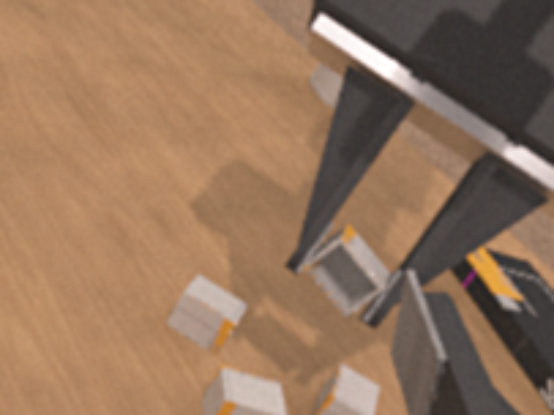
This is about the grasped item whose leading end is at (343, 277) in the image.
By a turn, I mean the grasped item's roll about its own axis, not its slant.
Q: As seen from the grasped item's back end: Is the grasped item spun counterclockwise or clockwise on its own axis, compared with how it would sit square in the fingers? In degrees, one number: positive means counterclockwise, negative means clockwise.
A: 16
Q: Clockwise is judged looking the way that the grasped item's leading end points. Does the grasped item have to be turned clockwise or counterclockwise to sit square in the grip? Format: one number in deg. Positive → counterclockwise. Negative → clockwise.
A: -16
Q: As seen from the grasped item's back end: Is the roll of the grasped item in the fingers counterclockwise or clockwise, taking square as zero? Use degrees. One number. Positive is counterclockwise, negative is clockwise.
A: 16
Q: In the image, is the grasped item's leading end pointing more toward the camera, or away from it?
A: Toward
